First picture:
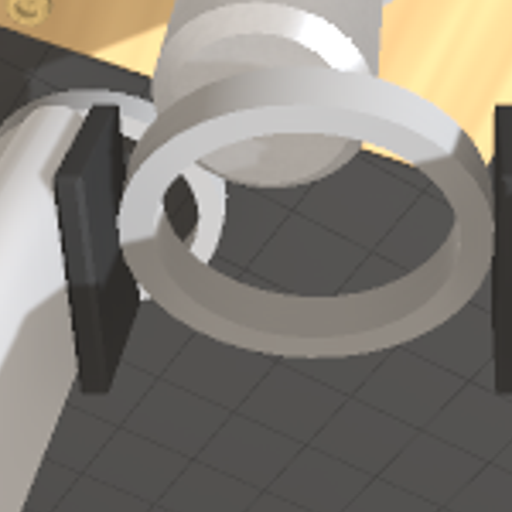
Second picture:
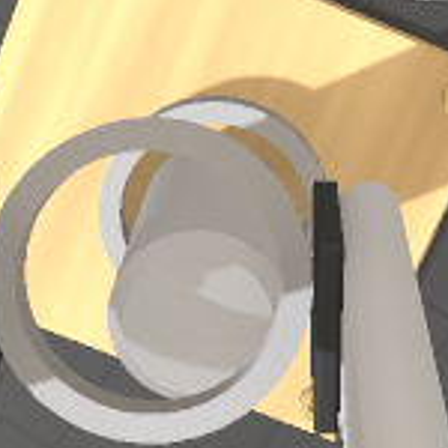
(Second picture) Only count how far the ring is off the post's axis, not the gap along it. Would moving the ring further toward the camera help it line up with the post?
No
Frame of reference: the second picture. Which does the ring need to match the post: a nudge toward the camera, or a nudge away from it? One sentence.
It needs a nudge away from the camera.
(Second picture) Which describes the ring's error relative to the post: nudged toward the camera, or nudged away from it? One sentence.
It's nudged toward the camera.
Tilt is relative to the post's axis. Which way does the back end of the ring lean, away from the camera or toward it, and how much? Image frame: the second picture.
Toward the camera, 7.9 degrees.
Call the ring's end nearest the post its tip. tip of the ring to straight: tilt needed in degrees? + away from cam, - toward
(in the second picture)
-7.9°
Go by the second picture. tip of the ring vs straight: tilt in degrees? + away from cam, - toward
+7.9°
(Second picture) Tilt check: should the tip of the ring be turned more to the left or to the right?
left
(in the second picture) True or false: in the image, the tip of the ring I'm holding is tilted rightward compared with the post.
True
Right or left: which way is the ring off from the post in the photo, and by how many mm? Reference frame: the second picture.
Left, 6 mm
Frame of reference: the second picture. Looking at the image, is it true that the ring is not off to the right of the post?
Yes
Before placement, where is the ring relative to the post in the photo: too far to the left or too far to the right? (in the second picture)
It's too far to the left.
